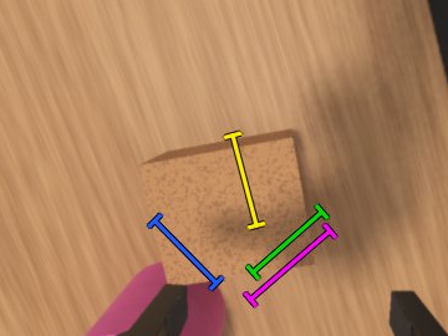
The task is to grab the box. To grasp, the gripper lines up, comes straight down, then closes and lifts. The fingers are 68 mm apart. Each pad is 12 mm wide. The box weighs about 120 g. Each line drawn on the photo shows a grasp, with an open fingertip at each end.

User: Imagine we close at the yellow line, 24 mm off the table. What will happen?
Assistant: A finger hits the box on the way in.
